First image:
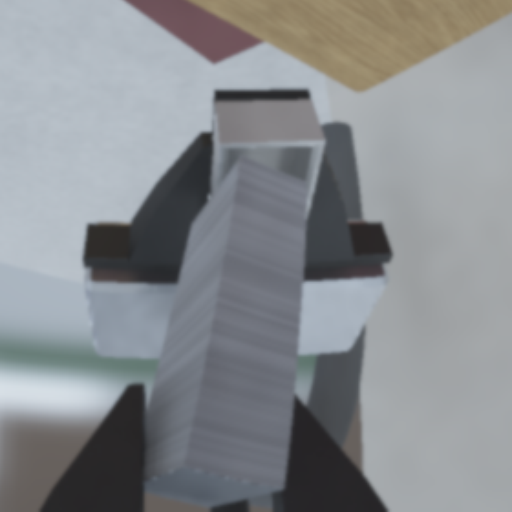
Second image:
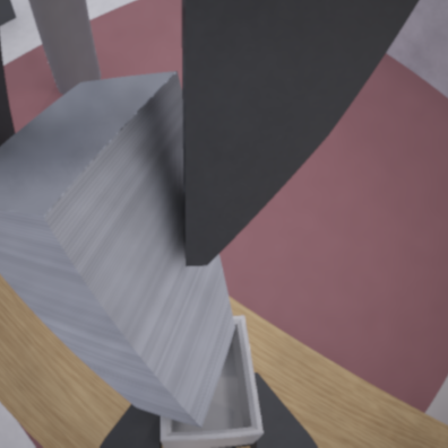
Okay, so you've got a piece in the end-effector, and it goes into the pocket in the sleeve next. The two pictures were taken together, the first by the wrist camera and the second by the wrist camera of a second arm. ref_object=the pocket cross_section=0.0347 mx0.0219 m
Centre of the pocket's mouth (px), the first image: (265, 196)
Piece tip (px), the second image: (187, 368)
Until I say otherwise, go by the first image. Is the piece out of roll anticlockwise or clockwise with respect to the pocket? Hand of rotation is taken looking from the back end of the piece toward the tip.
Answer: Clockwise
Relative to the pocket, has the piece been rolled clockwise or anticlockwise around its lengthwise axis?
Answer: Clockwise
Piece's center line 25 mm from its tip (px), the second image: (164, 327)
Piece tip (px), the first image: (246, 204)
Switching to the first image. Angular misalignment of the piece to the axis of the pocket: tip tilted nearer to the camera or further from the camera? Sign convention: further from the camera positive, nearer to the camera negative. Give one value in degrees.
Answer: 2
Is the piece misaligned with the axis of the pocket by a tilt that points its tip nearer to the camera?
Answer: No
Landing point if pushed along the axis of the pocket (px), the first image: (245, 195)
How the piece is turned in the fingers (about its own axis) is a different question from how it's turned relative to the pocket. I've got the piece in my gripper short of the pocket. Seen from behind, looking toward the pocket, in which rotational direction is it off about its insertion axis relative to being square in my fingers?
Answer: Clockwise
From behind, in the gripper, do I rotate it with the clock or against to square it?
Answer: against
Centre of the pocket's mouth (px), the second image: (207, 373)
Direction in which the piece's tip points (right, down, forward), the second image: [0.20, 0.79, 0.58]
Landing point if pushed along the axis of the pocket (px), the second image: (187, 372)
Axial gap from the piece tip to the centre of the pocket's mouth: 3.5 mm
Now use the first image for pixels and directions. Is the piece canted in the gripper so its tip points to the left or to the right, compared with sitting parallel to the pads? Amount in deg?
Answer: 12 degrees right
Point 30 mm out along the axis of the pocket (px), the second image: (213, 325)
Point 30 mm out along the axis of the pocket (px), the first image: (280, 288)
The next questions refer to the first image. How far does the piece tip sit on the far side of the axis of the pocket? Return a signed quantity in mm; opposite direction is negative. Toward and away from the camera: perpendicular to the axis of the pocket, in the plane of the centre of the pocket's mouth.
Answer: -1.8
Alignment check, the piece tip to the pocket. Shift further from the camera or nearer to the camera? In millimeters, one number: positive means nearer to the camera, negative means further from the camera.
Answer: -1.8
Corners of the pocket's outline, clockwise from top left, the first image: (229, 151), (314, 149), (295, 232), (222, 236)
